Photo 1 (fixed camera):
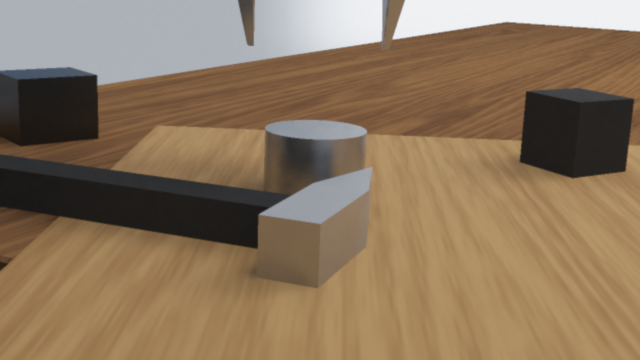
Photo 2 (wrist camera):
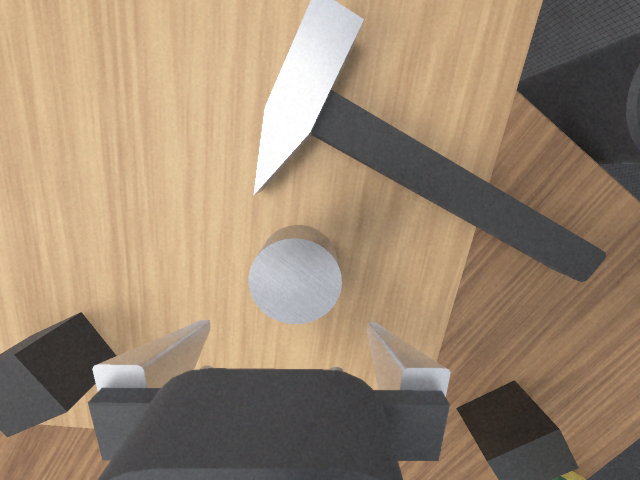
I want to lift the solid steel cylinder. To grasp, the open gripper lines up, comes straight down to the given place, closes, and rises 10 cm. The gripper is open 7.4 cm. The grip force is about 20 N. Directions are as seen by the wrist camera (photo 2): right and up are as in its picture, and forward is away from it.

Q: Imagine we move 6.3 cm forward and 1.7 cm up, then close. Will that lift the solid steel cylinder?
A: Yes

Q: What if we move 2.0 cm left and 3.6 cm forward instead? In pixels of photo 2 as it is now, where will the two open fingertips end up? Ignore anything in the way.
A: [201, 305] and [324, 307]

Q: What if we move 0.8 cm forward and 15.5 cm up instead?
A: [217, 9] and [364, 16]
